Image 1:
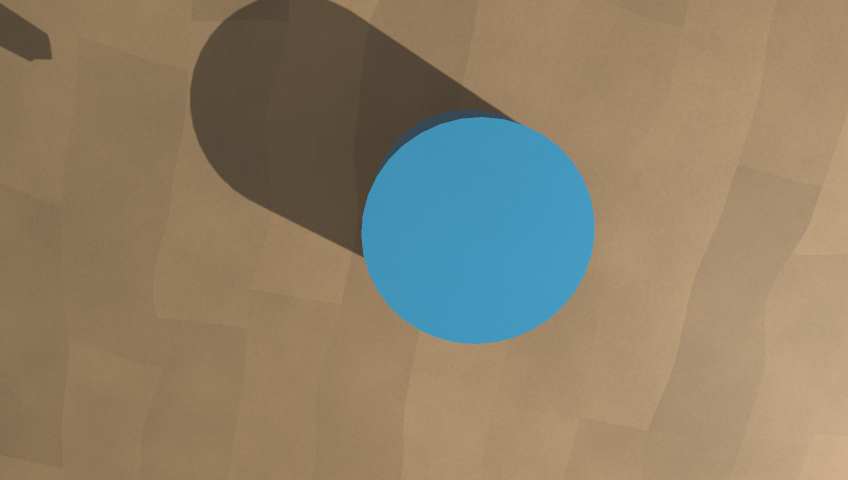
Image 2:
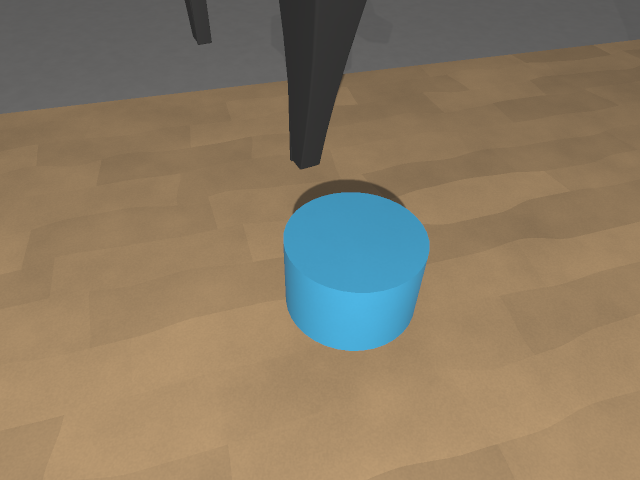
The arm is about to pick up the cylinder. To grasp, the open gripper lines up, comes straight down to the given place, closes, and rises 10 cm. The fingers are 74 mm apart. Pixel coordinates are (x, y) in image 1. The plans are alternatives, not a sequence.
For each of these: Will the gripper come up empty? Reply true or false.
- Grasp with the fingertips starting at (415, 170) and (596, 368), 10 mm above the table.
true
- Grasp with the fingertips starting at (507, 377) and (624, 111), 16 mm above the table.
true
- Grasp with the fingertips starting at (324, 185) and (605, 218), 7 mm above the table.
false
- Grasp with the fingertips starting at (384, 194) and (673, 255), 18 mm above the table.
true
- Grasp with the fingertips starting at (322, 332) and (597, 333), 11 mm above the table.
true
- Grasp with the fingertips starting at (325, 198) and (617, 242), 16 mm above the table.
false
